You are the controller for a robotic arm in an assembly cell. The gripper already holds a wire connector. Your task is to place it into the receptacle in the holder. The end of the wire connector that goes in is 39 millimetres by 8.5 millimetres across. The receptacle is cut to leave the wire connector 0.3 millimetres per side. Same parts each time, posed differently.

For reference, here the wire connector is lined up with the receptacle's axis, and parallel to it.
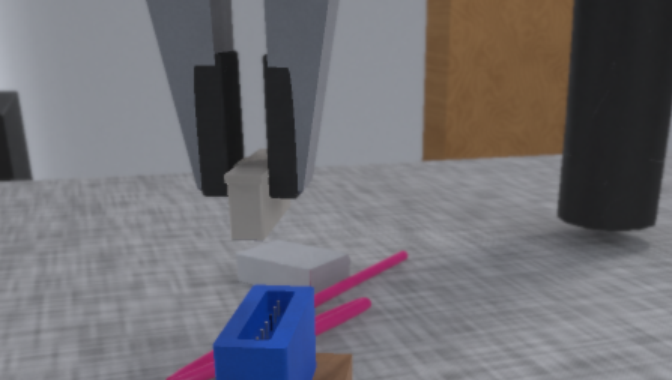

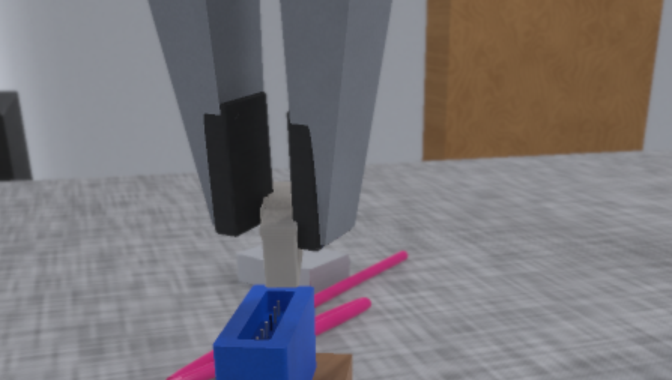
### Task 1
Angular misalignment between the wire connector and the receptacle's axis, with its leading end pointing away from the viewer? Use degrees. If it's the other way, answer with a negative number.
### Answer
5.0

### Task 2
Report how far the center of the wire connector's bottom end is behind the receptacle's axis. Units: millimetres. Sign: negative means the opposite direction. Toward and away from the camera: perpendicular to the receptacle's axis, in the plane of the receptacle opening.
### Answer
-1

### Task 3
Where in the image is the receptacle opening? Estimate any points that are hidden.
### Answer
x=268, y=313

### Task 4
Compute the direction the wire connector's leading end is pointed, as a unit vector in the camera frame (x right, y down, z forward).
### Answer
[-0.01, 0.88, 0.47]

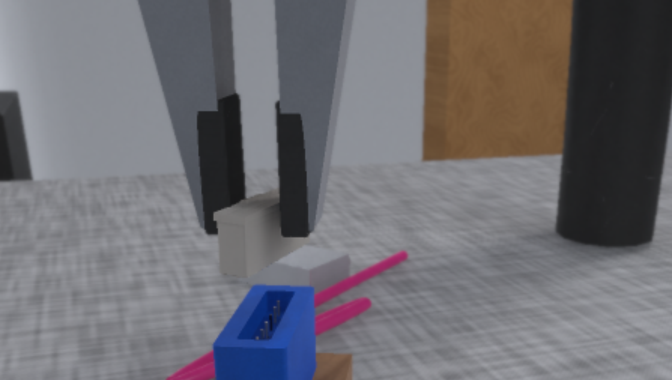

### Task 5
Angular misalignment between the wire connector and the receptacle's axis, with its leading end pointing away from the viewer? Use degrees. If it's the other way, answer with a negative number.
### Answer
0.4

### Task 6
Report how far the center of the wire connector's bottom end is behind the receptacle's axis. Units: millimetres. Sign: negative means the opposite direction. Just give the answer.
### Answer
3

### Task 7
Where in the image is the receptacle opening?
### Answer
x=268, y=313

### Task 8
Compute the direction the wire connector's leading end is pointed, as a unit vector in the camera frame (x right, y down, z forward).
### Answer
[-0.05, 0.92, 0.40]

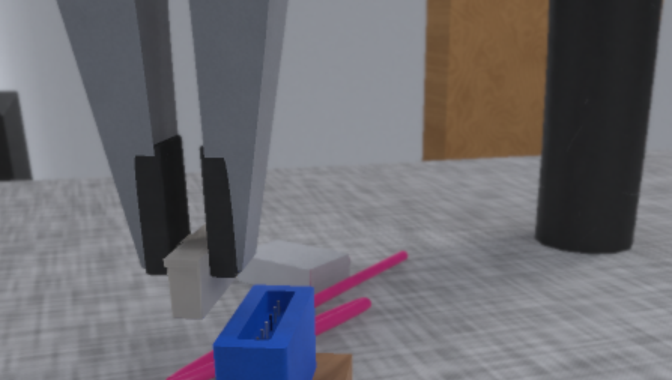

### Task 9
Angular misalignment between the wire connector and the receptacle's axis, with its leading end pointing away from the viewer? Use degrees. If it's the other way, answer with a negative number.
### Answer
0.0

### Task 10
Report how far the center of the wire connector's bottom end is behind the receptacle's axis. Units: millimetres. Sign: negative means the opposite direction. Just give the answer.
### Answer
5

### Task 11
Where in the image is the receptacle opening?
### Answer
x=268, y=313

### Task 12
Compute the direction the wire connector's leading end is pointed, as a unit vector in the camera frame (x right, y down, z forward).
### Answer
[-0.02, 0.92, 0.39]

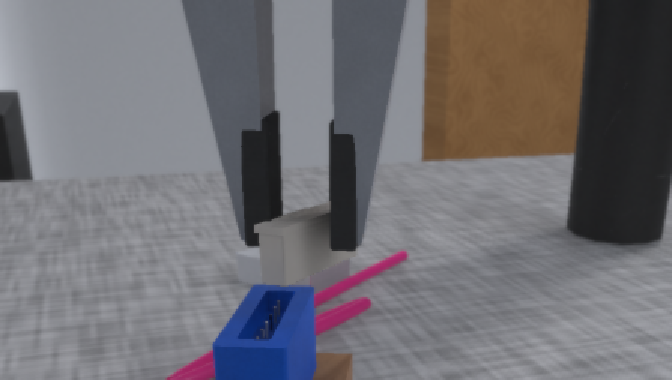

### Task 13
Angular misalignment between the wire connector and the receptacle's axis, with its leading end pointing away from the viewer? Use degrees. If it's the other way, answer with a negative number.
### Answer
-1.9

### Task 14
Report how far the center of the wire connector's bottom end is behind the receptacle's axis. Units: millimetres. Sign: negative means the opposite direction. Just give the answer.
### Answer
8

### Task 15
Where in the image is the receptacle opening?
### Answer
x=268, y=313

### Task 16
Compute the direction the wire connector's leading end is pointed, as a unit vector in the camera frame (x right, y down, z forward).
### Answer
[0.00, 0.93, 0.37]

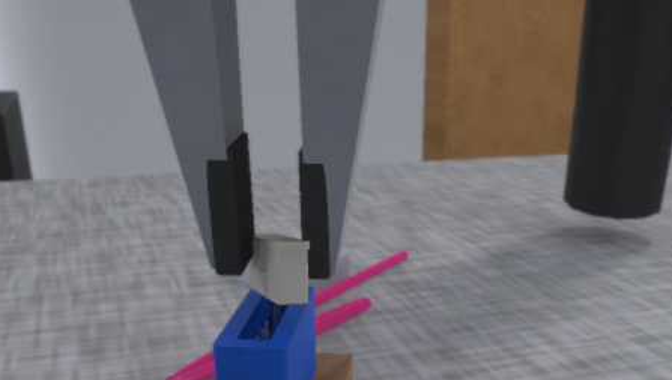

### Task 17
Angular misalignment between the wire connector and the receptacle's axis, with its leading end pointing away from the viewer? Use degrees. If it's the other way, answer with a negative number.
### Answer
-11.8

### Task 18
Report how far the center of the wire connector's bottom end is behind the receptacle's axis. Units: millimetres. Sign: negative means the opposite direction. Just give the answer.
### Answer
0

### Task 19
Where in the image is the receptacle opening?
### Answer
x=268, y=313

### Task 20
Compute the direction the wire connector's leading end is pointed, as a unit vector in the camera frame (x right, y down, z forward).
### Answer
[-0.01, 0.98, 0.20]

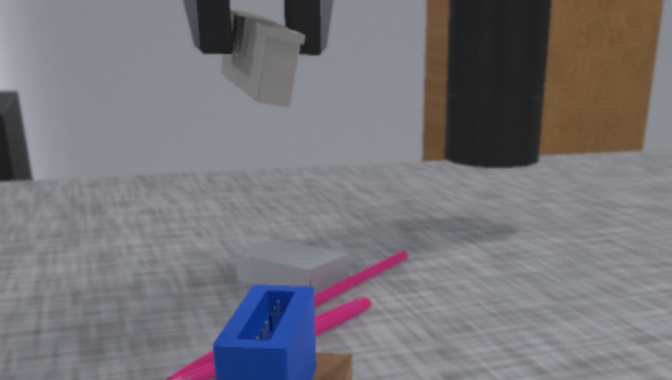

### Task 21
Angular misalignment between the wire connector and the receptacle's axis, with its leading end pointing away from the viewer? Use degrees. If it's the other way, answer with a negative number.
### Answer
2.8

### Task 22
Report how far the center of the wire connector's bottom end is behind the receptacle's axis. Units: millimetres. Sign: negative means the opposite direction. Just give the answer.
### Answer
-3

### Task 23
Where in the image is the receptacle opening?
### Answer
x=268, y=313

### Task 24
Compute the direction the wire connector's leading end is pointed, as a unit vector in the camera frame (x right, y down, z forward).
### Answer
[-0.23, 0.89, 0.39]

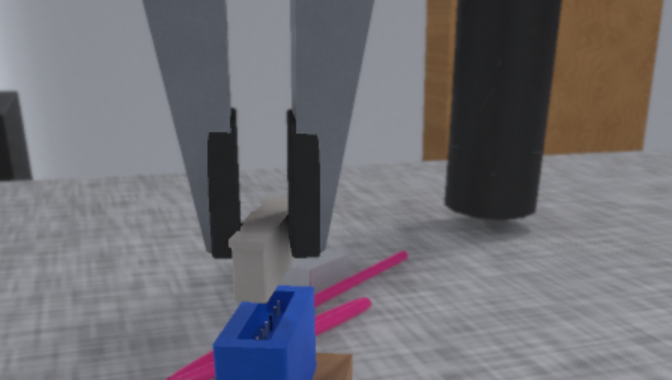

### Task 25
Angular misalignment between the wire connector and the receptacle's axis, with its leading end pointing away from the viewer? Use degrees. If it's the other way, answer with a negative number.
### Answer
3.1

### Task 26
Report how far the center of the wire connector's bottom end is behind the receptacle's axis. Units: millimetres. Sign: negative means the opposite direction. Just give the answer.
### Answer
-5

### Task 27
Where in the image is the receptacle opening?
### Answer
x=268, y=313

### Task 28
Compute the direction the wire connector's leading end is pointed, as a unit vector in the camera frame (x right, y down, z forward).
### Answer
[-0.05, 0.90, 0.44]
